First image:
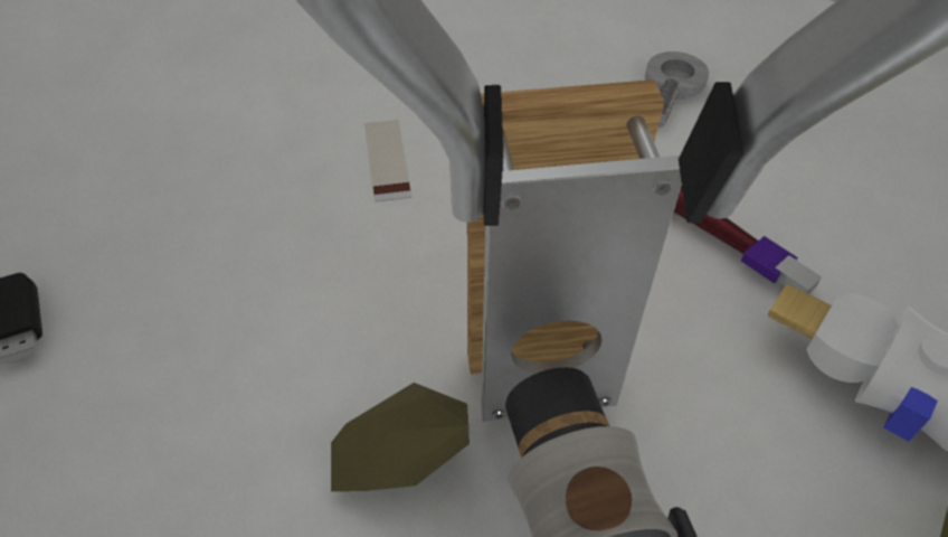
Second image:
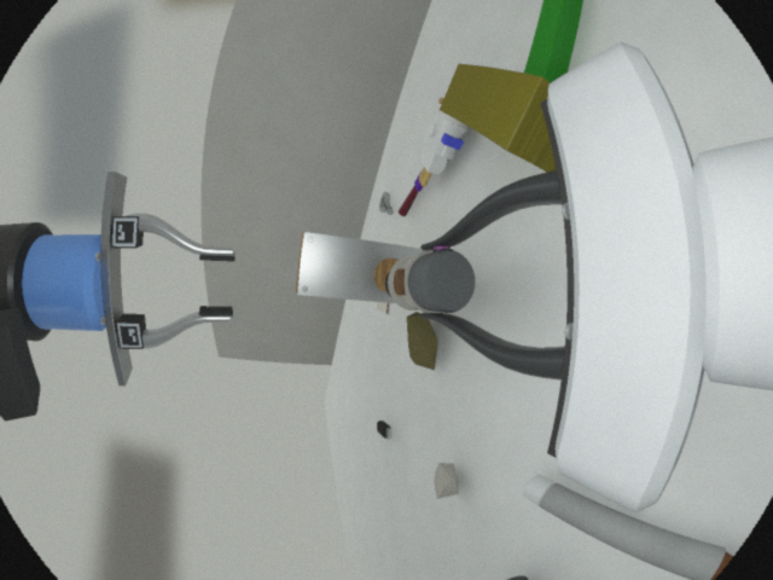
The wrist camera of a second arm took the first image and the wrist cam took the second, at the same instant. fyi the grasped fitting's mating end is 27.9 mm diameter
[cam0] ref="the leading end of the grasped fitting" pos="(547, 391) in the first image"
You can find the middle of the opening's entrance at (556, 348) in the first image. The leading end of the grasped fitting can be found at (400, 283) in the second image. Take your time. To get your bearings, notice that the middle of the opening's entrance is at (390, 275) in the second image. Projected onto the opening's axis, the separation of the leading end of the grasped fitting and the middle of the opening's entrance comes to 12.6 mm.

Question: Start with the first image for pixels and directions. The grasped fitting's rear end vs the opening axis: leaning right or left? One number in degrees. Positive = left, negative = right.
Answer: -7
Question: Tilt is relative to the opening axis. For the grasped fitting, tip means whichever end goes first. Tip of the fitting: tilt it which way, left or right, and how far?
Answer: 7° to the right
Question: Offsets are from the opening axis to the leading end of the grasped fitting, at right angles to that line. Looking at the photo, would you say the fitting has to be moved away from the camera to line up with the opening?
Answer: No
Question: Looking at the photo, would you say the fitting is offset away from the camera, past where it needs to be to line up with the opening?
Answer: Yes
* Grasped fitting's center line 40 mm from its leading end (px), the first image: (591, 513)
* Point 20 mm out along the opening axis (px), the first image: (569, 403)
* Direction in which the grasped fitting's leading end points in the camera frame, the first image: [-0.25, -0.75, 0.62]
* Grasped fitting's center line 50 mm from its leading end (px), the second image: (431, 282)
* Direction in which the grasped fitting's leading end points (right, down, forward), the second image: [-0.34, 0.00, 0.94]
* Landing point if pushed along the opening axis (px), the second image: (395, 282)
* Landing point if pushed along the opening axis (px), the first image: (539, 358)
